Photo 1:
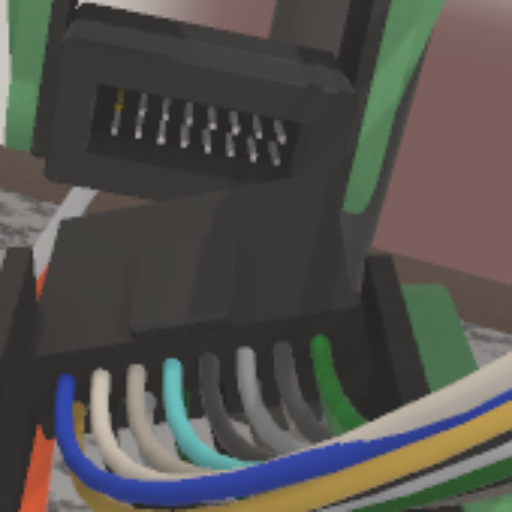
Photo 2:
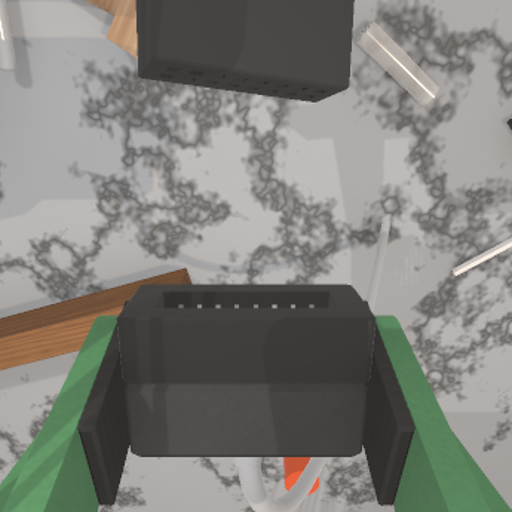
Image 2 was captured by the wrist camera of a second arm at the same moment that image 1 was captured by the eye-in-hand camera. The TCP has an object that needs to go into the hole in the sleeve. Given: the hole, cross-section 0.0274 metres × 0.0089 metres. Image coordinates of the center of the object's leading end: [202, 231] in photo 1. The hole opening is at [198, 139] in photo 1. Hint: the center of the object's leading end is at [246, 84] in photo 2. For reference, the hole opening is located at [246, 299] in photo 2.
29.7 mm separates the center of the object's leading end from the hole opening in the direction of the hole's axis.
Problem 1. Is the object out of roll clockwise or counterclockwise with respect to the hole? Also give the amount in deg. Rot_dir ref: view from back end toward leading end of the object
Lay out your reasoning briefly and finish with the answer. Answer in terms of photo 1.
Across its leading end, its midline runs from [73, 253] to [338, 207]
Matched to the hole, that would run from [68, 205] to [334, 256]
So it's rolled about 24° counterclockwise
Answer: 24° counterclockwise

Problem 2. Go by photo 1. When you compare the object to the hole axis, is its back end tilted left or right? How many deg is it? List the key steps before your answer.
Leading end at [202, 231]
20 mm back along its center line: [195, 355]
If it were straight, that would be at [207, 323]
The difference has a component of 13.2 px left
At about 12.03 px/mm, that's 13.2 / 12.03 = 1.1 mm
Its back end leans asin(1.1 / 20) = 3° that way, so its leading end points right
Answer: 3° left

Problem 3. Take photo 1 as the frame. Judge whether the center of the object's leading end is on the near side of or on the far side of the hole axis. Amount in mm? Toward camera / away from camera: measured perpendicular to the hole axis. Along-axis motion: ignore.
0.1 mm to the far side

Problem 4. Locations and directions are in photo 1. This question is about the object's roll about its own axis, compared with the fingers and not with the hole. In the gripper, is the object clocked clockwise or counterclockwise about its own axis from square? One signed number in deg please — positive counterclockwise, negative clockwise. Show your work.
Across its leading end, its midline runs from [73, 253] to [338, 207]
Square in the fingers, that would run from [67, 226] to [339, 235]
So it's rolled about 13° counterclockwise
Answer: 13

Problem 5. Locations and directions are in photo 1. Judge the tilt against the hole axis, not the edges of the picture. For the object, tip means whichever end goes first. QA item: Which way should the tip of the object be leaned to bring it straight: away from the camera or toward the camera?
The tip should be leaned 9° away from the camera.

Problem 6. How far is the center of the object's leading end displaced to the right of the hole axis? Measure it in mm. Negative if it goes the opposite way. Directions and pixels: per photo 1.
0.0
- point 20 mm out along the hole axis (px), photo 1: [201, 195]
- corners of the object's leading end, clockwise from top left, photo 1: [60, 218], [332, 168], [344, 243], [85, 287]
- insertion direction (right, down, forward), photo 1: [0.00, -0.49, 0.87]
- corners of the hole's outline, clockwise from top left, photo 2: [163, 291], [329, 291], [338, 307], [154, 307]
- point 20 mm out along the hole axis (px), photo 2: [246, 162]
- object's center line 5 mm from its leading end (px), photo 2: [246, 42]
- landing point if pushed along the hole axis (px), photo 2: [246, 298]
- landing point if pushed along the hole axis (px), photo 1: [198, 140]

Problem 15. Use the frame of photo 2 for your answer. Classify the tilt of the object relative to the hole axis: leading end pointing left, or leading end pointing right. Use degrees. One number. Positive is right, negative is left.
-1
